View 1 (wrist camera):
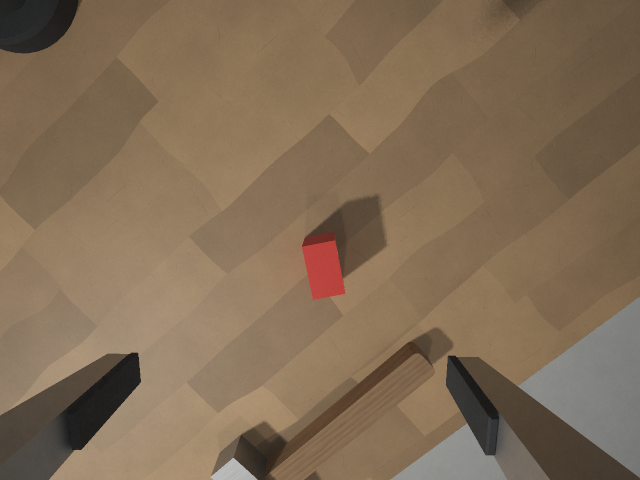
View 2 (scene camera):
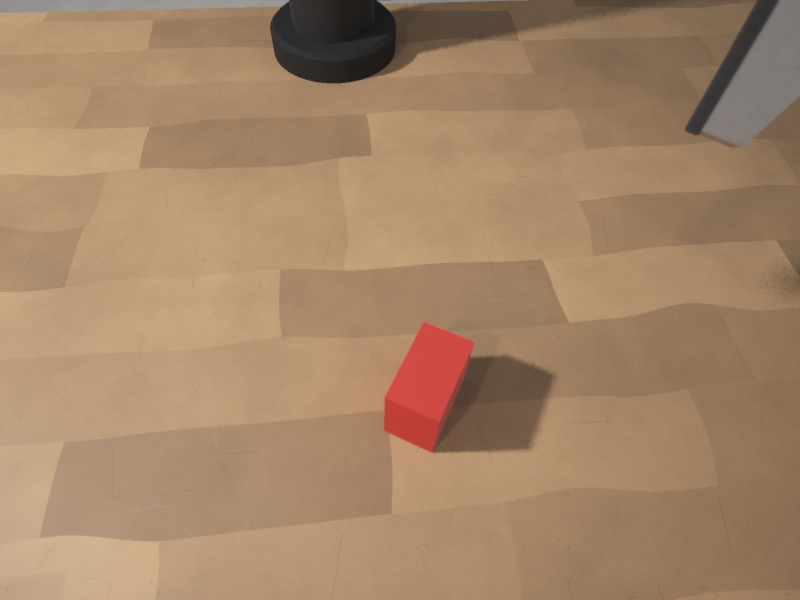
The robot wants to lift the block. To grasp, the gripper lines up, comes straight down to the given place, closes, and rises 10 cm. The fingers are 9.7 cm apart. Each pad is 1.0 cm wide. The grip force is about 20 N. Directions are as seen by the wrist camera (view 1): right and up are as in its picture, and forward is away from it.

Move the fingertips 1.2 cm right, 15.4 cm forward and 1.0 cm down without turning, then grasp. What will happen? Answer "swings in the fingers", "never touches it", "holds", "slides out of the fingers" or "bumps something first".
never touches it

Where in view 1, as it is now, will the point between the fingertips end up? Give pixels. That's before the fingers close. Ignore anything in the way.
[324, 308]
